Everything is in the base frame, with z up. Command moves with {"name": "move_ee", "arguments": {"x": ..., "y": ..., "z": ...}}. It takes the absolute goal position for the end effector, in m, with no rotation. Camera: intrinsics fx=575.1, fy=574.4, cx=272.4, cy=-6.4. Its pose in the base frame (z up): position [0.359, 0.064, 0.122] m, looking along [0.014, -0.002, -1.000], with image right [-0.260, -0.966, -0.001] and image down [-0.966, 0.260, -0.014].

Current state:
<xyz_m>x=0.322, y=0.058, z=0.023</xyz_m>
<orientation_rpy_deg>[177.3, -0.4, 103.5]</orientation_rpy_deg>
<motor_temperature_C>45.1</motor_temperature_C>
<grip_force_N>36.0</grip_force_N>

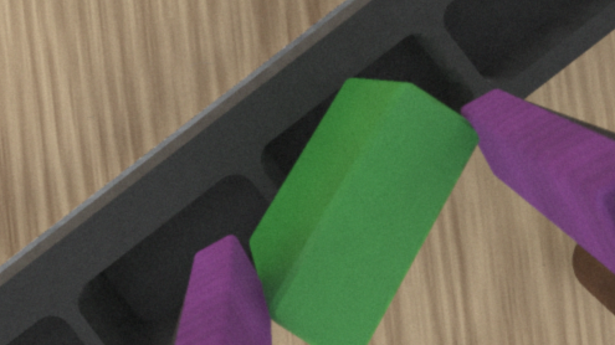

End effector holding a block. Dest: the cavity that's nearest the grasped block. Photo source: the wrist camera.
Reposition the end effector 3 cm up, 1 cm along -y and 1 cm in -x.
{"name": "move_ee", "arguments": {"x": 0.312, "y": 0.048, "z": 0.053}}
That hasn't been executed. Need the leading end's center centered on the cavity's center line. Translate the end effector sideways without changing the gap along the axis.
{"name": "move_ee", "arguments": {"x": 0.329, "y": 0.047, "z": 0.023}}
